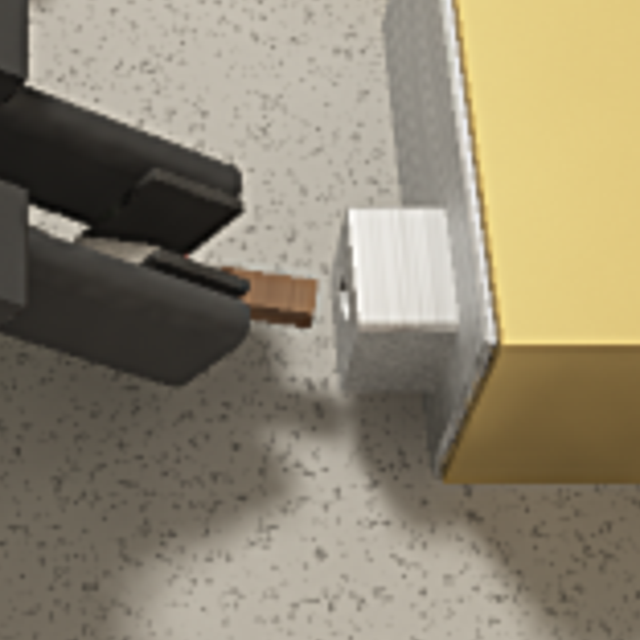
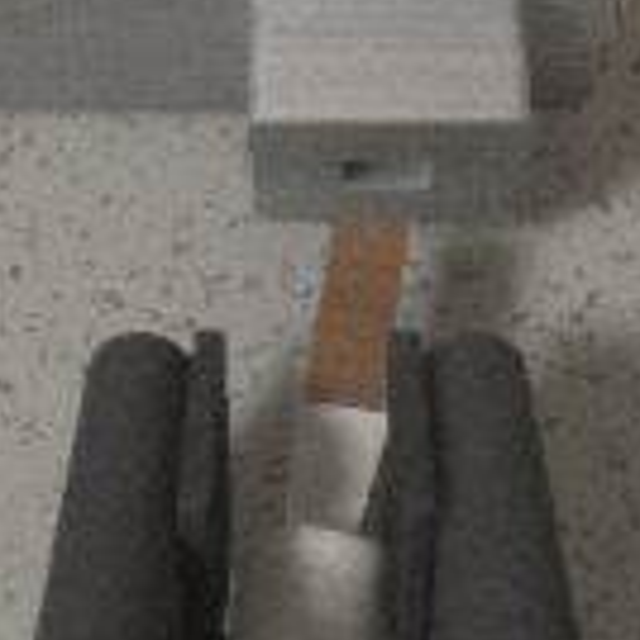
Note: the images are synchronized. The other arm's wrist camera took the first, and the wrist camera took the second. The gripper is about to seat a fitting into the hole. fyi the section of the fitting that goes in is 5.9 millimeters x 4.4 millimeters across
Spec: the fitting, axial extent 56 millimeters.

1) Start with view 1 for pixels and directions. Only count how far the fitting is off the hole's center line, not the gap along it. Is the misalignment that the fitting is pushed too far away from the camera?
Yes
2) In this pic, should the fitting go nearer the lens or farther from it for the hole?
Nearer
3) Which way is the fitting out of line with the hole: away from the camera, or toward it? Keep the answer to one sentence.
It is out of line away from the camera.
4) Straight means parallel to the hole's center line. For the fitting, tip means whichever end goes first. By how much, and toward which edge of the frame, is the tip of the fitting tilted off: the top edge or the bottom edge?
8° toward the bottom edge
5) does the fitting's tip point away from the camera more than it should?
no
